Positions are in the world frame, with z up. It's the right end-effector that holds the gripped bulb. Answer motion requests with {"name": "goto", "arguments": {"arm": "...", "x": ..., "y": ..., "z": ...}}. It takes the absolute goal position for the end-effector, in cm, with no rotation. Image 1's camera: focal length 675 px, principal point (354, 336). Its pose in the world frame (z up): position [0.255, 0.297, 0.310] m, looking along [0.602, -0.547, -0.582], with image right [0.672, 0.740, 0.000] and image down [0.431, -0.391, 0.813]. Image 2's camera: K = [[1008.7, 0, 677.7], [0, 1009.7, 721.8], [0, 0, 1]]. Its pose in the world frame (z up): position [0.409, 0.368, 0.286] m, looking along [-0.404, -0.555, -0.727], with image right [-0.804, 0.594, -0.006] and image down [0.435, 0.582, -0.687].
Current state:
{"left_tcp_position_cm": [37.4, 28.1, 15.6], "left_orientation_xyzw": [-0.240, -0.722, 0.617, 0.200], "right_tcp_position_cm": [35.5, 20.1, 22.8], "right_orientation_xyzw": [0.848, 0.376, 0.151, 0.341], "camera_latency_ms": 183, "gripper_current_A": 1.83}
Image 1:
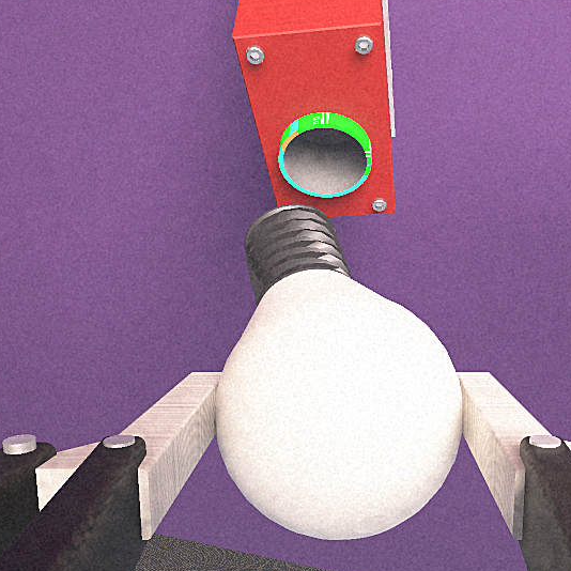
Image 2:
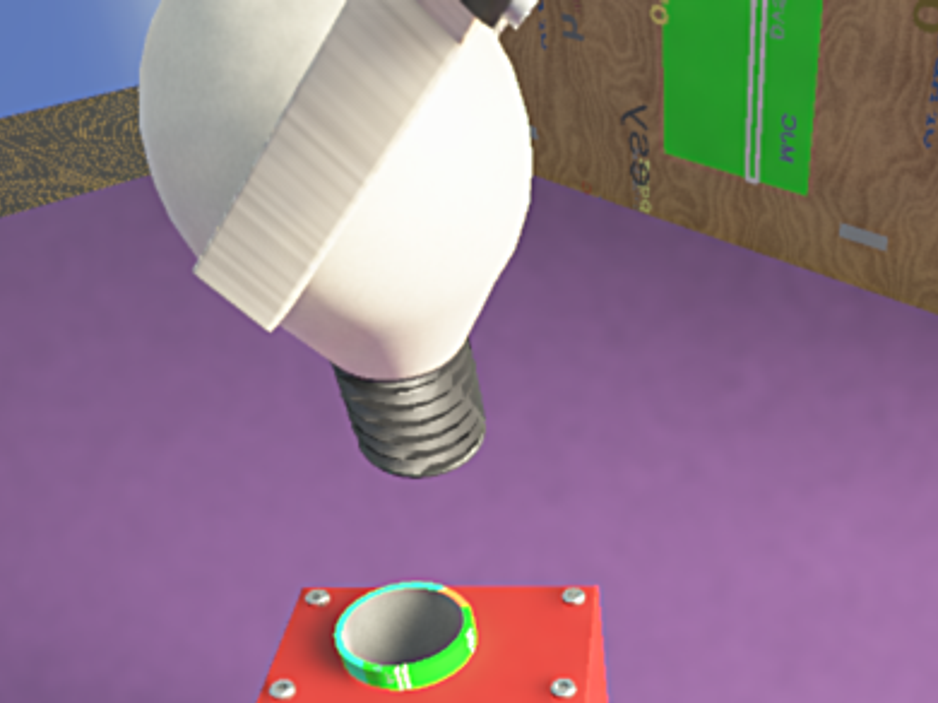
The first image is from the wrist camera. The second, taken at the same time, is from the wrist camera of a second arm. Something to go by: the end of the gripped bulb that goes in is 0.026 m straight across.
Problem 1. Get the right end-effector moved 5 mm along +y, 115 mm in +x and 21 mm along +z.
{"name": "goto", "arguments": {"arm": "right", "x": 47.0, "y": 20.6, "z": 24.9}}
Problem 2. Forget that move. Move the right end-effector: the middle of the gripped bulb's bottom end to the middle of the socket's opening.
{"name": "goto", "arguments": {"arm": "right", "x": 36.9, "y": 20.0, "z": 18.4}}
